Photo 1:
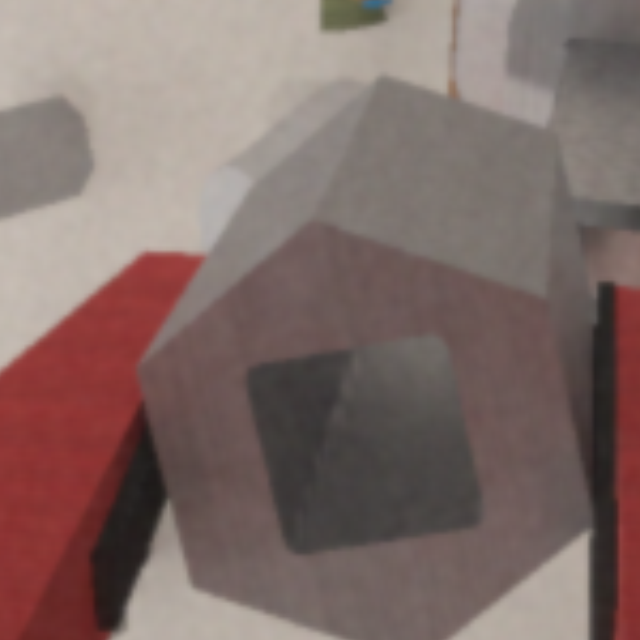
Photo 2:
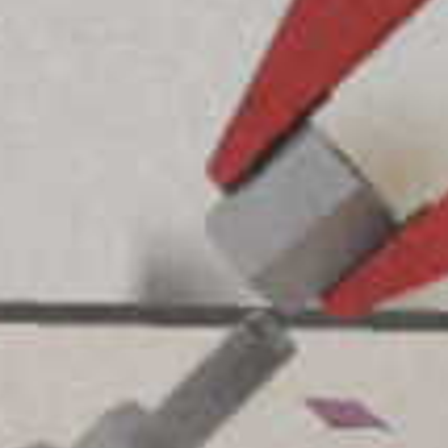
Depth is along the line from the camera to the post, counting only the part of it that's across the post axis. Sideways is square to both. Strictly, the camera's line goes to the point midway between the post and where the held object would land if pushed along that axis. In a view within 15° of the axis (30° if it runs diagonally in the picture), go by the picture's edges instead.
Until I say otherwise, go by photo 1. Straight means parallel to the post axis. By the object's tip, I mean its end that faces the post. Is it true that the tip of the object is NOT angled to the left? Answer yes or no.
no

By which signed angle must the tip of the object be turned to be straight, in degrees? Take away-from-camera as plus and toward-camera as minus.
-6.6°

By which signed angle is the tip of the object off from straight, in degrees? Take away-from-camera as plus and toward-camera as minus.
+6.6°

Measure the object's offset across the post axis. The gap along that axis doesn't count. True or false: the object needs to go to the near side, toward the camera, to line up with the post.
False

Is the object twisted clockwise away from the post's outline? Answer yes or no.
No

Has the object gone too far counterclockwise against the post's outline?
Yes

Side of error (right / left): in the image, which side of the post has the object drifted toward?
Left
